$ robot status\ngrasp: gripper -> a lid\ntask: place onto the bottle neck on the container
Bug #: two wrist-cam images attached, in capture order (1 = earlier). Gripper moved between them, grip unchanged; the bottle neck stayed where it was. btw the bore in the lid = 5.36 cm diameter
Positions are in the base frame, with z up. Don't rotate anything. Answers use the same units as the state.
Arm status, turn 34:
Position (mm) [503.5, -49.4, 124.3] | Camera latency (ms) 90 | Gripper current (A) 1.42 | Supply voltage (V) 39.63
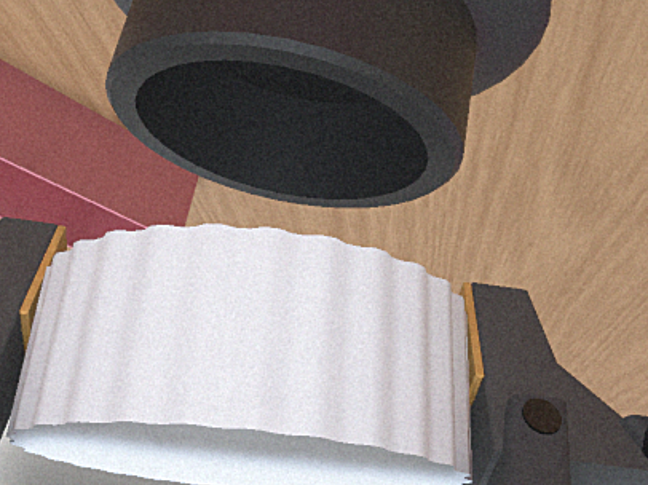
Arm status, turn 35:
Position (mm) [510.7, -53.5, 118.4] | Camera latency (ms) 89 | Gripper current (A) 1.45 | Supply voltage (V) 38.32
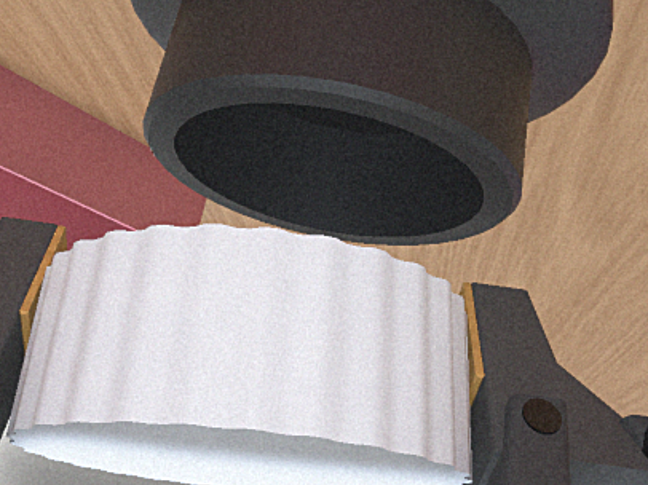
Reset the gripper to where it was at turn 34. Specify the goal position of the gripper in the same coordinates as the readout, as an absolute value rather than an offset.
[503.5, -49.4, 124.3]

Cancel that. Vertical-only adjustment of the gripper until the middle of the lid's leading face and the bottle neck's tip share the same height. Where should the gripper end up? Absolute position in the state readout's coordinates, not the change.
[510.7, -53.5, 100.9]
